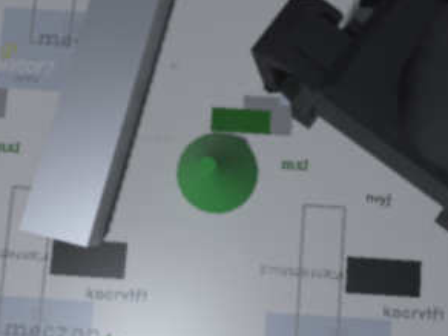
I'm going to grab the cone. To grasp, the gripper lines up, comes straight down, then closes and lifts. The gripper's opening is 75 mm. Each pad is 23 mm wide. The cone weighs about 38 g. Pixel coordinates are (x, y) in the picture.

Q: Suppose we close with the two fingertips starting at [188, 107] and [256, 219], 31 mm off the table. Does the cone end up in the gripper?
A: Yes
